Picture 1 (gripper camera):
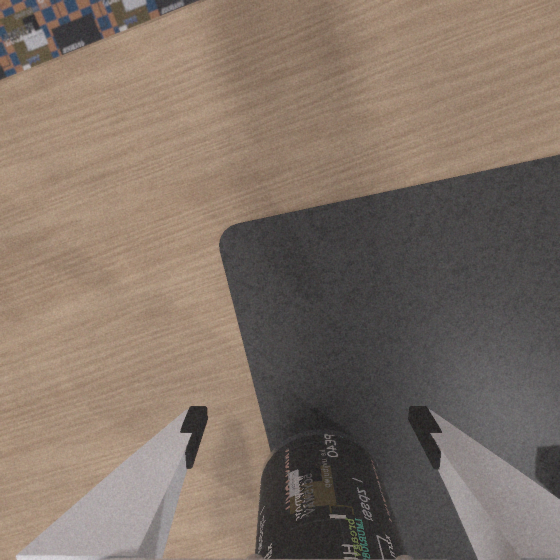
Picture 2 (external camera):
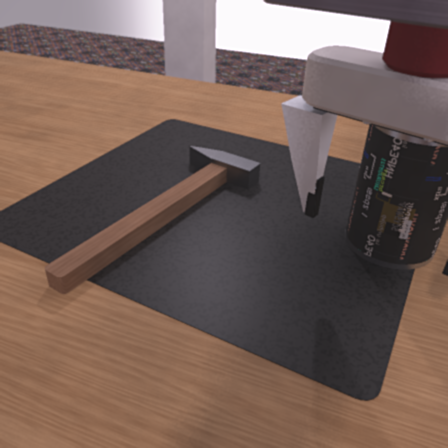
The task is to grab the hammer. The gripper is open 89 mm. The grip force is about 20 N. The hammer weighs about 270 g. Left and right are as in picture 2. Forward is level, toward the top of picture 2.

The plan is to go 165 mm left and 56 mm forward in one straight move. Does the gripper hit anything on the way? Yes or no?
No
